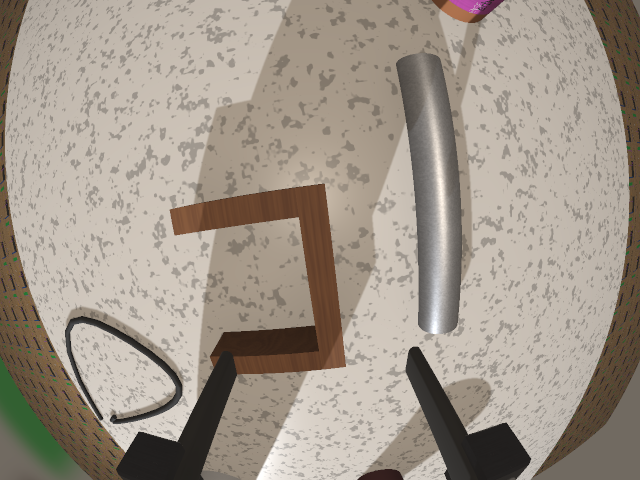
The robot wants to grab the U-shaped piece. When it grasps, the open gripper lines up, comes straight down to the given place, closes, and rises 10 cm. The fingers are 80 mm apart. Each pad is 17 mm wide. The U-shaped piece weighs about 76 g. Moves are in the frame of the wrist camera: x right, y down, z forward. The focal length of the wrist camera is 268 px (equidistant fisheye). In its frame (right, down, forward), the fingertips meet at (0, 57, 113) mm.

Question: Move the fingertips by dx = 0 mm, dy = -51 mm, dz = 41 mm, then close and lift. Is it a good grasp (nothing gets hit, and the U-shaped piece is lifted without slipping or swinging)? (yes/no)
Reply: yes

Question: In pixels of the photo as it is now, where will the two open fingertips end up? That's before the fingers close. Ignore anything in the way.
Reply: (253, 251) and (389, 247)

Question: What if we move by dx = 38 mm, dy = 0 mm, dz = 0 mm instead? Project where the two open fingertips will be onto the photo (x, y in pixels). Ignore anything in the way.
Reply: (317, 367) and (474, 349)

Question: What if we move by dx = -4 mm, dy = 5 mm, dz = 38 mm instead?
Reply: (248, 343) and (381, 341)

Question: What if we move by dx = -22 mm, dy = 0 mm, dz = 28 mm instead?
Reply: (214, 339) and (353, 341)
